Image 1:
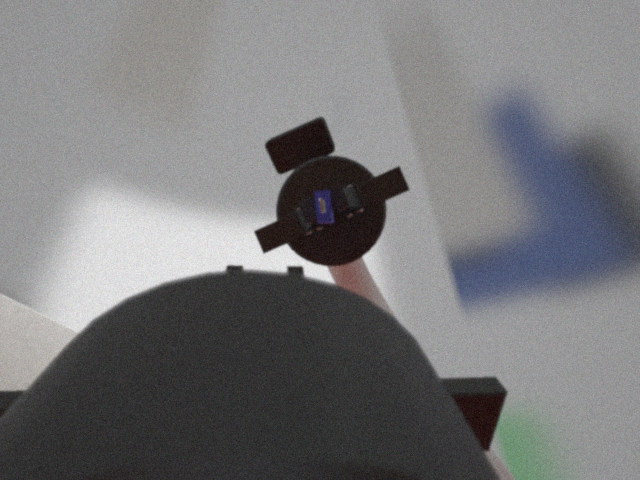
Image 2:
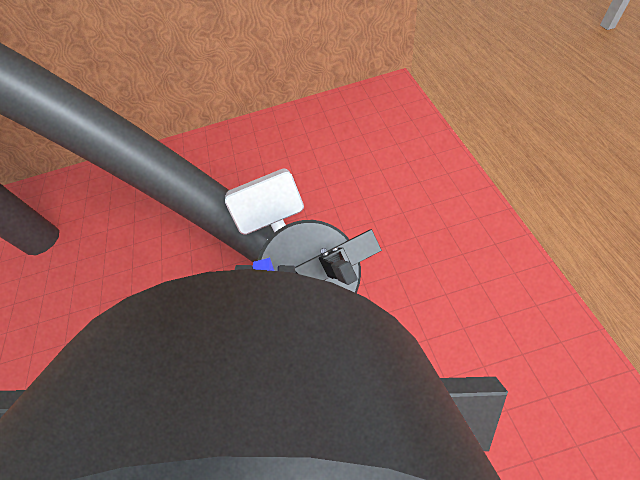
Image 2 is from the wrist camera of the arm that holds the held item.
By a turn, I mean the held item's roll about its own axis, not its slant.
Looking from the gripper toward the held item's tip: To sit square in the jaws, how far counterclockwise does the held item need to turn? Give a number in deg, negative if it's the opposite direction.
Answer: -17
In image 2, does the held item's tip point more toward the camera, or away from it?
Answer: away
